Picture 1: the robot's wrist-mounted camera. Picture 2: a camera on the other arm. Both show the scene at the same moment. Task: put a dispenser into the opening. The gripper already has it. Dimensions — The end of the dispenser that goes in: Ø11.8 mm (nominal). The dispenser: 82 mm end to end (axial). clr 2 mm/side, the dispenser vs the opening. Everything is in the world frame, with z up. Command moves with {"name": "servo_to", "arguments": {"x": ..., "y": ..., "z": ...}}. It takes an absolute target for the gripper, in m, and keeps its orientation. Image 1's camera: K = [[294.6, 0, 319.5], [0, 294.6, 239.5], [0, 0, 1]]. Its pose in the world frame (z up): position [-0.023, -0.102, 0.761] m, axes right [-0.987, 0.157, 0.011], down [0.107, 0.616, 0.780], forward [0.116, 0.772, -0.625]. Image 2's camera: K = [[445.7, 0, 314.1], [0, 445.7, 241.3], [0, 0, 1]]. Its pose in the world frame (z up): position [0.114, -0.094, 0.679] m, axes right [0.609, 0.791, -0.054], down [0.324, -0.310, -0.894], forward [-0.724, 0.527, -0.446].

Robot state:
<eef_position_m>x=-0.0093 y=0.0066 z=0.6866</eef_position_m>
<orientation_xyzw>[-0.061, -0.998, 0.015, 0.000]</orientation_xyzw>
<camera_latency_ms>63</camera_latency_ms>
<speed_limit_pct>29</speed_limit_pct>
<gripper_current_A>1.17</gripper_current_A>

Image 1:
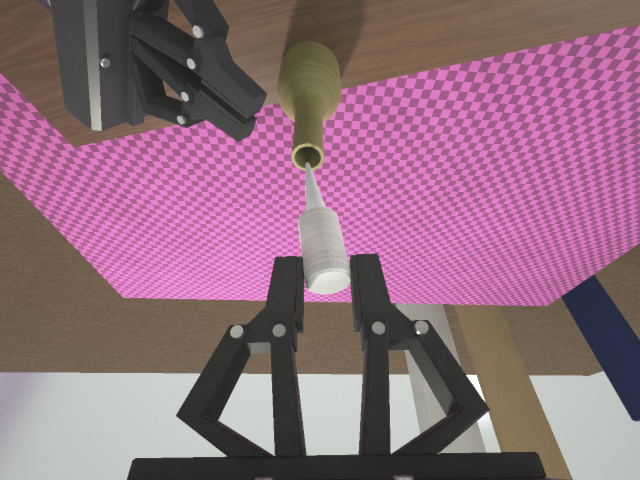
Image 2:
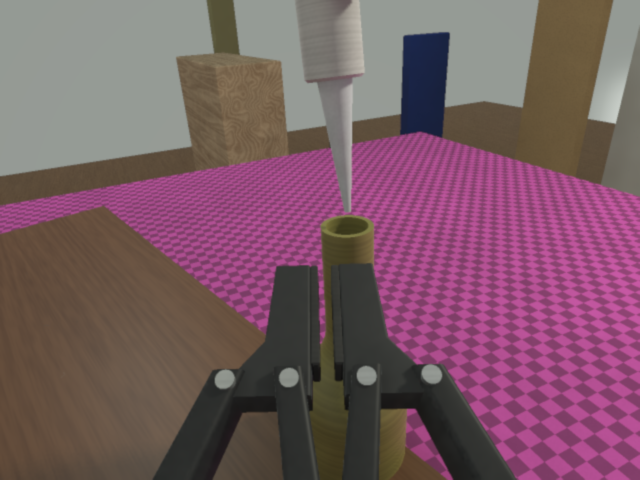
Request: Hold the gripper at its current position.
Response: {"name": "servo_to", "arguments": {"x": -0.0093, "y": 0.0066, "z": 0.6866}}

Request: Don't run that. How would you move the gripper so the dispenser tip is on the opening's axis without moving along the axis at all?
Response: {"name": "servo_to", "arguments": {"x": -0.0094, "y": 0.0062, "z": 0.6866}}
